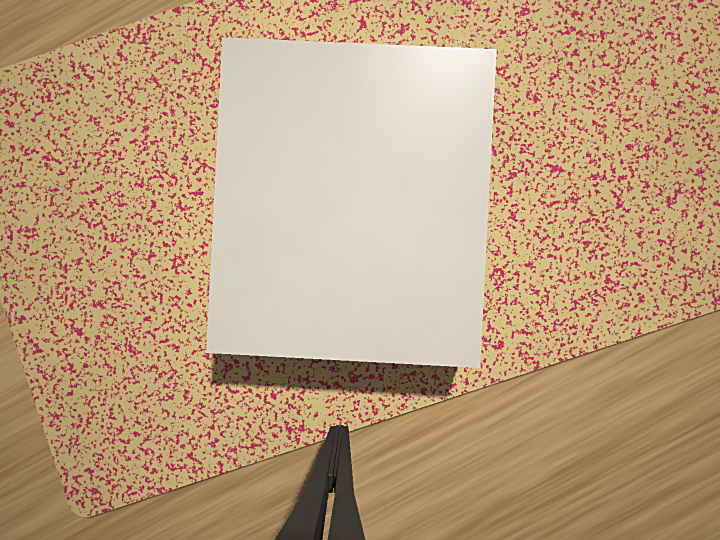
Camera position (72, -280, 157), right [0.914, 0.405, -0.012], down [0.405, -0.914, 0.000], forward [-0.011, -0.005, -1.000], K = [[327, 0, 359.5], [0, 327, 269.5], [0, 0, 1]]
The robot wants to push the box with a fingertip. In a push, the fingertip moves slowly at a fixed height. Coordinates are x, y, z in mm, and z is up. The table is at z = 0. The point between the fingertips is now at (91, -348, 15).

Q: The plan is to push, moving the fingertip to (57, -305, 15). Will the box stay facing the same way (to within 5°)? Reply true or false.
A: false

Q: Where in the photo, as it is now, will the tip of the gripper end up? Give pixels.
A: (307, 309)

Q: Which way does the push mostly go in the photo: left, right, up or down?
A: up

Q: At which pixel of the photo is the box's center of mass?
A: (351, 207)

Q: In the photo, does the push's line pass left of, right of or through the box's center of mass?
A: Left of it

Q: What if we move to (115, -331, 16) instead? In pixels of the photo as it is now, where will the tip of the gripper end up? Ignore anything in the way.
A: (407, 419)
